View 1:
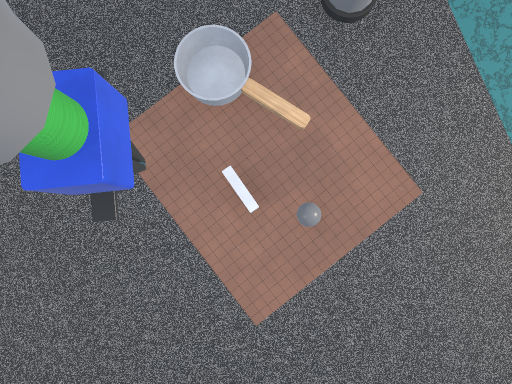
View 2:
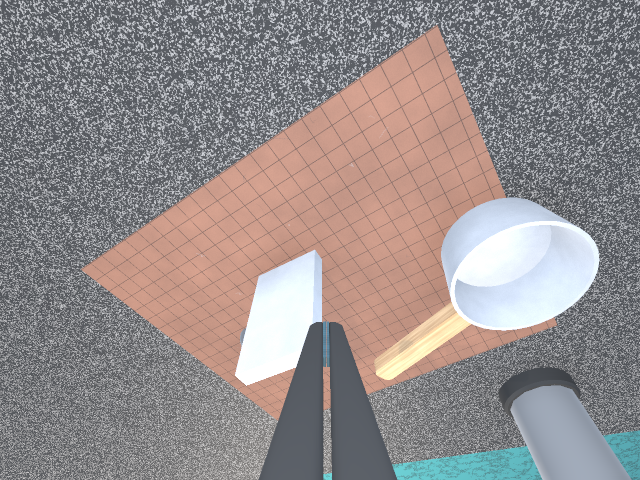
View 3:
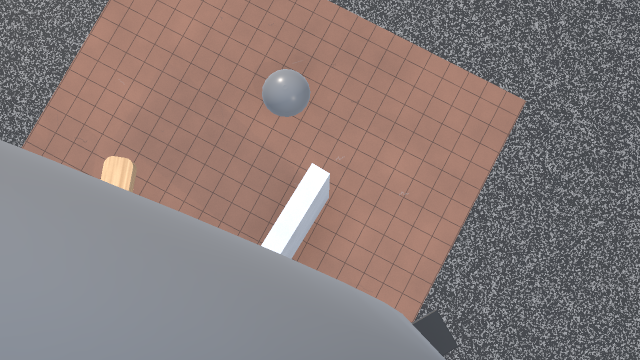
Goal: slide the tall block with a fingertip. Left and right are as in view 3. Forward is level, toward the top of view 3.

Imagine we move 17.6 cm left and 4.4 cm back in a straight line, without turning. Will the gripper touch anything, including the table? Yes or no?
No
